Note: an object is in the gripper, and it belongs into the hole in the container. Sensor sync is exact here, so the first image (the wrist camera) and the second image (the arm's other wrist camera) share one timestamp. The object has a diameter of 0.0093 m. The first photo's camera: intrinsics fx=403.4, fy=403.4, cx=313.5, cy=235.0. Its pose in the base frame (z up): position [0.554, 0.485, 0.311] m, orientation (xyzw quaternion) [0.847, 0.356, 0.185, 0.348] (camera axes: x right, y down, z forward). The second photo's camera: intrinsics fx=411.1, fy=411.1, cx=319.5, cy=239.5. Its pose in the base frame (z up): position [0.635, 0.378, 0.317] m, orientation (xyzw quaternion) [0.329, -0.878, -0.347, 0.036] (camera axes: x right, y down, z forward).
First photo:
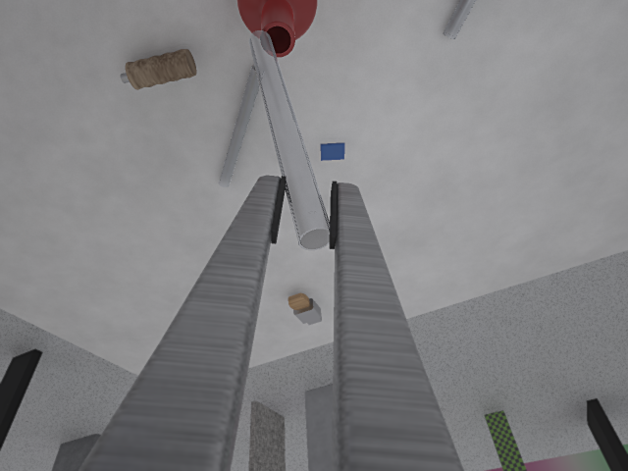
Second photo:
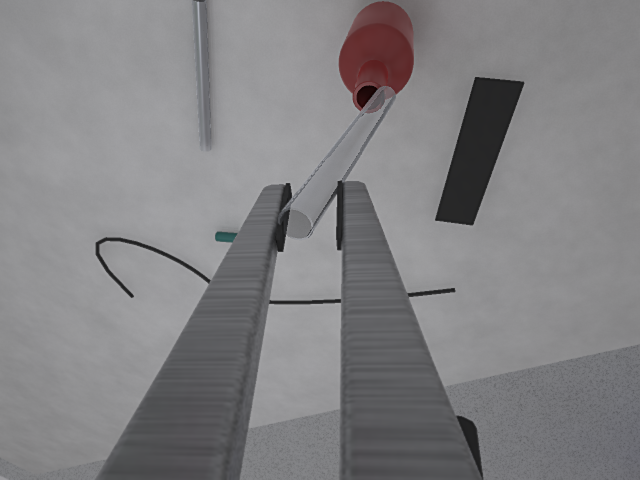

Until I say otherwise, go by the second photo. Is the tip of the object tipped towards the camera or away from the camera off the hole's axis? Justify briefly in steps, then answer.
Tip at (385, 96)
50 mm back along its center line: (356, 138)
If it were straight, that would be at (378, 149)
The difference has a component of 6.9 px towards the camera
At about 2.64 px/mm, that's 6.9 / 2.64 = 2.6 mm
Its back end leans asin(2.6 / 50) = 3° that way, so its tip points away from the camera
=> away
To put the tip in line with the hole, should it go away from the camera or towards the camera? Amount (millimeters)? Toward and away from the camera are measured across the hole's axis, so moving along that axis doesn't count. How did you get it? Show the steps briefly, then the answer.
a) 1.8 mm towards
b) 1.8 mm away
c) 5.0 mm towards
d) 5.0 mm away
The second photo: tip at (385, 96), hole at (368, 97)
The first photo: tip at (260, 41), hole at (277, 40)
Let g be the gap along the axis, d the offset away from the second photo's camera, and s the offset to the right in the second photo
s ≈ 7.2 mm
In the second photo it looks -1.7 mm out along the axis: 0.36 g + 0.93 d - 0.05 s = -1.7
In the first photo it looks 0.8 mm out along the axis: 0.35 g - 0.92 d - 0.17 s = 0.8
Solving: g = 1.0 mm, d = -1.8 mm
=> b
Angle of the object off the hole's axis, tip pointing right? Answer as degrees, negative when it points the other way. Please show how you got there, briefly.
Tip at (385, 96)
50 mm back along its center line: (356, 138)
If it were straight, that would be at (378, 149)
The difference has a component of 24.3 px left
At about 2.88 px/mm, that's 24.3 / 2.88 = 8.4 mm
Its back end leans asin(8.4 / 50) = 10° that way, so its tip points right
=> 10
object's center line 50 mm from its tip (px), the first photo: (279, 111)
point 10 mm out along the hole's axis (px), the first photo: (277, 49)
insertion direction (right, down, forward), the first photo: [-0.06, -0.72, 0.69]
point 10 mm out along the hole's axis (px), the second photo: (367, 106)
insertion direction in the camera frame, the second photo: [0.16, -0.63, 0.76]
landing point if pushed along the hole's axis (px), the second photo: (385, 96)
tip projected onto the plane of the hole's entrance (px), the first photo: (260, 40)
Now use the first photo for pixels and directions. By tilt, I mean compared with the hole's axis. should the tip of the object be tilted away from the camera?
yes
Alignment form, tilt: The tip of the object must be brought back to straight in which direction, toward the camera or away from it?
The tip must be brought back 4° away from the camera.
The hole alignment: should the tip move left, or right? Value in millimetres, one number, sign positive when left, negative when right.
-7.3
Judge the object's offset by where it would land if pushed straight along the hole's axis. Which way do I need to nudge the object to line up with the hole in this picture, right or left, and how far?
Right, 7.3 mm
